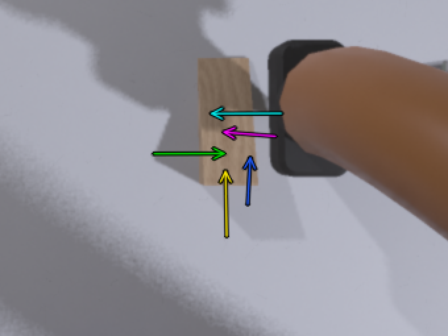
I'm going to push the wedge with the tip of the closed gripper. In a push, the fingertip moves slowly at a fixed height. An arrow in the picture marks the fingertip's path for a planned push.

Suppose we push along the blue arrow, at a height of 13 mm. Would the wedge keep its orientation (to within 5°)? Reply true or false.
false
